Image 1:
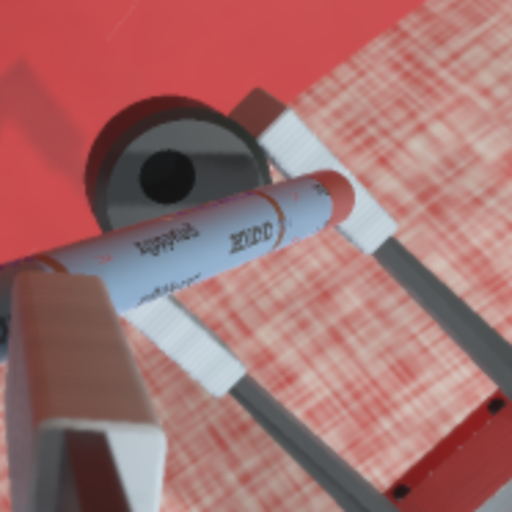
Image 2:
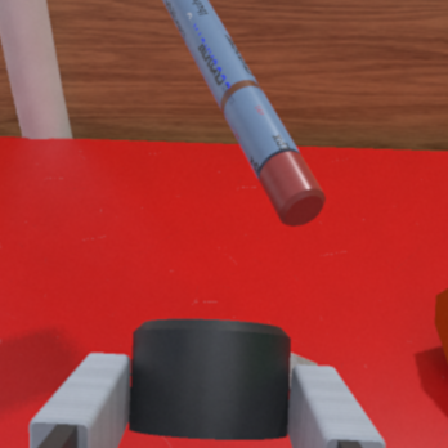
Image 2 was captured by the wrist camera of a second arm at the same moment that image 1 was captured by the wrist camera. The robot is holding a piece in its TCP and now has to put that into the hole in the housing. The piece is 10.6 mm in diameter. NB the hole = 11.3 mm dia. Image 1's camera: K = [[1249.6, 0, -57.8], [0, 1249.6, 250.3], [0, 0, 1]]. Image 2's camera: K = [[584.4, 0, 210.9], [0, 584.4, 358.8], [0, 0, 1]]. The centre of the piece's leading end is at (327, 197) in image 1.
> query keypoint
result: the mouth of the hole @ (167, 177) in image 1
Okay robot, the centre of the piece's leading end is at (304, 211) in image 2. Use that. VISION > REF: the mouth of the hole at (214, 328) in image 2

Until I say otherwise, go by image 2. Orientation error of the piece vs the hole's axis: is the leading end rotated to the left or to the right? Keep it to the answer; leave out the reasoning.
right

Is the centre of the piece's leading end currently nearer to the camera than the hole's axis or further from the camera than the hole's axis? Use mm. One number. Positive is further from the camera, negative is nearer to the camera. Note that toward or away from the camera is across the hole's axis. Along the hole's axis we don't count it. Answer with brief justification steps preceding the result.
Image 2: leading end at (304, 211), hole at (214, 328)
Image 1: leading end at (327, 197), hole at (167, 177)
Let g be the gap along the axis, d the offset away from image 2's camera, and s the offset to the right in image 2
s ≈ 19.1 mm
In image 2 it looks 25.5 mm out along the axis: 1.0 g - 0.09 d + 0.01 s = 25.5
In image 1 it looks 21.9 mm out along the axis: 0.23 g - 0.97 d = 21.9
Solving: g = 23.8 mm, d = -16.9 mm
So: -16.9

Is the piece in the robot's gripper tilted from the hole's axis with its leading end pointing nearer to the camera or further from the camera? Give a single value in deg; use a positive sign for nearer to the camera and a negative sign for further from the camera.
26
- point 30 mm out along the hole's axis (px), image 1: (193, 206)
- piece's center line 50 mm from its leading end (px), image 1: (216, 236)
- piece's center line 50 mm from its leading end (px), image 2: (224, 70)
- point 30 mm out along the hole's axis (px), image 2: (219, 205)
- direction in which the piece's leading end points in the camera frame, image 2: [0.33, 0.82, -0.47]
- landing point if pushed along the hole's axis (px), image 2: (300, 324)
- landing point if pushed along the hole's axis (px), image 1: (294, 174)
